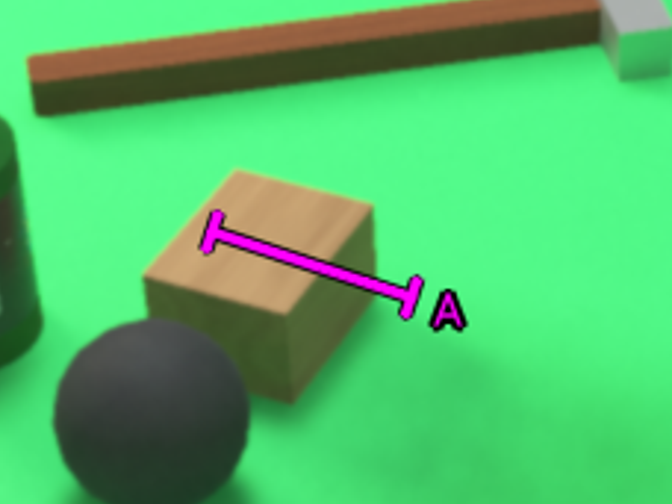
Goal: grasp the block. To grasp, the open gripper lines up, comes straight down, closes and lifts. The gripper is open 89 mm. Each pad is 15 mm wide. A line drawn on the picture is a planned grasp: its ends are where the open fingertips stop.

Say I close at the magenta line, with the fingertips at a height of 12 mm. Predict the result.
It's held firmly, and lifts cleanly.
